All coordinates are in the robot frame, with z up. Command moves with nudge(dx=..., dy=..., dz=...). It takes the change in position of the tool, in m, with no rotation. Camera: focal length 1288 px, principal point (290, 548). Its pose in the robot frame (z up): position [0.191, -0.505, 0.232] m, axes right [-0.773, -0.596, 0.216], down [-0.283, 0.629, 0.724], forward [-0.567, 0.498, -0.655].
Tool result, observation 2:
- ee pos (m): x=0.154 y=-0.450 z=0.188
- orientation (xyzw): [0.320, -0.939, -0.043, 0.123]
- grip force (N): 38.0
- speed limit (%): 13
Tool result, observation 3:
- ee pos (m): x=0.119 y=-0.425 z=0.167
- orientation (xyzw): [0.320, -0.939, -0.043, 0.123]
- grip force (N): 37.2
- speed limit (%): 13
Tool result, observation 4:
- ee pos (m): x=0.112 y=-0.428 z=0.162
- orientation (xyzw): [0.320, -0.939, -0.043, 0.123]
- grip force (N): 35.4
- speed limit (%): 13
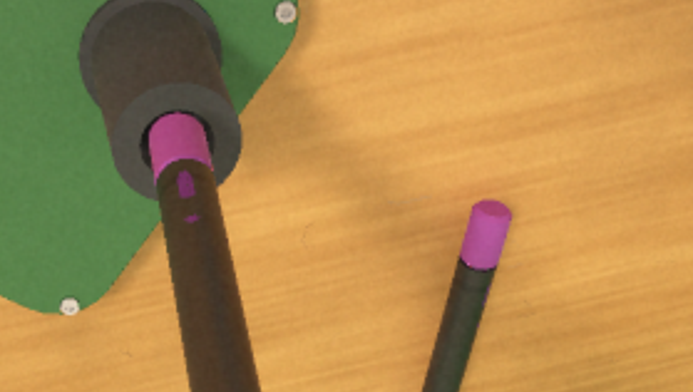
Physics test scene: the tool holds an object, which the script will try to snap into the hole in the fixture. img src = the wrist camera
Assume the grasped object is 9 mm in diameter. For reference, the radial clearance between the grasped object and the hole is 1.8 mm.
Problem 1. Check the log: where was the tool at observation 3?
x=0.119 y=-0.425 z=0.167
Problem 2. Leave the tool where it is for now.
nudge(dx=0.000, dy=0.000, dz=0.000)
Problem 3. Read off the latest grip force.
35.4 N
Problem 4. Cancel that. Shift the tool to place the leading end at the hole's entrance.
nudge(dx=-0.004, dy=0.004, dz=-0.007)
